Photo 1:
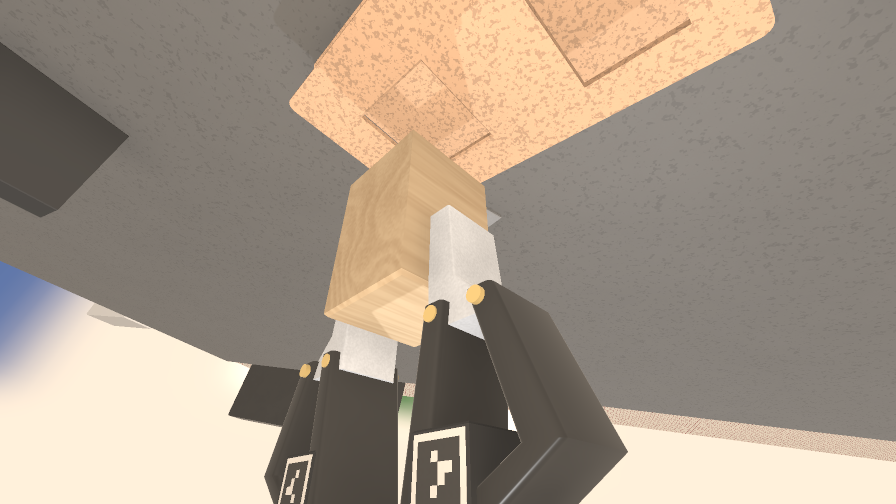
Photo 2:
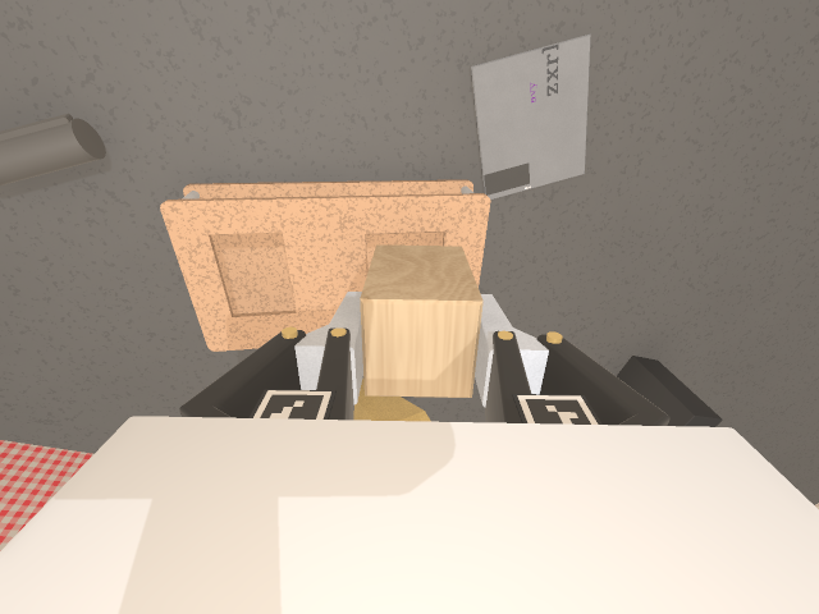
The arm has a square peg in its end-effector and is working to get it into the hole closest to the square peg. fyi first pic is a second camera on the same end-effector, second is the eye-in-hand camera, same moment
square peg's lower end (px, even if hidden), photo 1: [417, 183]
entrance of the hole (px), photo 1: [424, 127]
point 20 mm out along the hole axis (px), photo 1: [414, 156]
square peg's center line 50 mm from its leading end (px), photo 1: [411, 283]
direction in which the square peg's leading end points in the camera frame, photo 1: [0.00, -0.82, 0.58]
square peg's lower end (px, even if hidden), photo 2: [418, 283]
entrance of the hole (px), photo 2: [405, 269]
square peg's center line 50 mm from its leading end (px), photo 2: [419, 334]
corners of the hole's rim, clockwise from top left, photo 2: [366, 235], [445, 232], [439, 299], [369, 303]
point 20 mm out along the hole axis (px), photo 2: [411, 286]
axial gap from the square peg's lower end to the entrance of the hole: 29.7 mm
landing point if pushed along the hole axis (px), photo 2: [409, 259]
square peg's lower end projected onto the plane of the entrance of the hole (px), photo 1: [432, 138]
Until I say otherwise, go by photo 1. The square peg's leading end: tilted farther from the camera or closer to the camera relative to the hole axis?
farther
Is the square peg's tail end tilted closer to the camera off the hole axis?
yes
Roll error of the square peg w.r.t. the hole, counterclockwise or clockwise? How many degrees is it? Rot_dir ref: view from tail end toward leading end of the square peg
0 degrees
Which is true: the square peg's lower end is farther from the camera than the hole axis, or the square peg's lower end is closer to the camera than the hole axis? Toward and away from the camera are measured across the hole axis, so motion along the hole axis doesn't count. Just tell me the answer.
farther
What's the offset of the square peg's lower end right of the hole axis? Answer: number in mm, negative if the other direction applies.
+5.0
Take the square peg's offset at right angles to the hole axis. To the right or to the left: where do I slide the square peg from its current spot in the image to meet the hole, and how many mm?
To the left, 5.0 mm
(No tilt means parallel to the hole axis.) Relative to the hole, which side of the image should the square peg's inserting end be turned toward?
Right
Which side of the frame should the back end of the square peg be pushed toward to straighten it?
Left
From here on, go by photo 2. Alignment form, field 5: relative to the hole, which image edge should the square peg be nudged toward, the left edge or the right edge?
Left edge
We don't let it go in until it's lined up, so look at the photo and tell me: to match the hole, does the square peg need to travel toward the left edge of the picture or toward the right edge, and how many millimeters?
Toward the left edge, 3.9 mm
